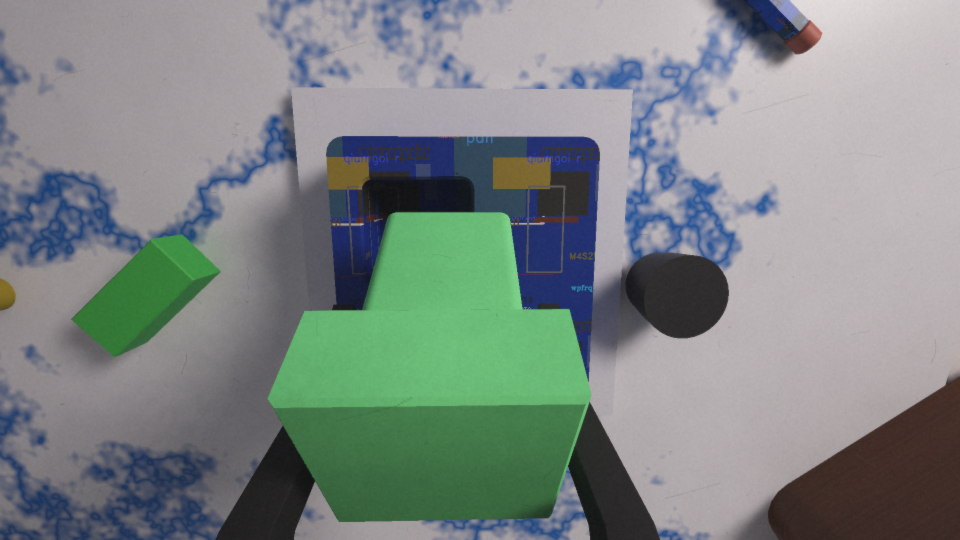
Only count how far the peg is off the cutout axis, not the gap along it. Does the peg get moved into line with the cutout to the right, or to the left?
left

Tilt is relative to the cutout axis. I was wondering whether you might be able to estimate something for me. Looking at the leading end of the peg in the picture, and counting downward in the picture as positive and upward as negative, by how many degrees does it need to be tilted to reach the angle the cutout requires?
+30°

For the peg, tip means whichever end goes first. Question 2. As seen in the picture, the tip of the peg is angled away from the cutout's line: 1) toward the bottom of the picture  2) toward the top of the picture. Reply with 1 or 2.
2

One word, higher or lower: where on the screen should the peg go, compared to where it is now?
higher

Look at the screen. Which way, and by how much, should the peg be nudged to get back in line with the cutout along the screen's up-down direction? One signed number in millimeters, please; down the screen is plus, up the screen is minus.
-6.9 mm
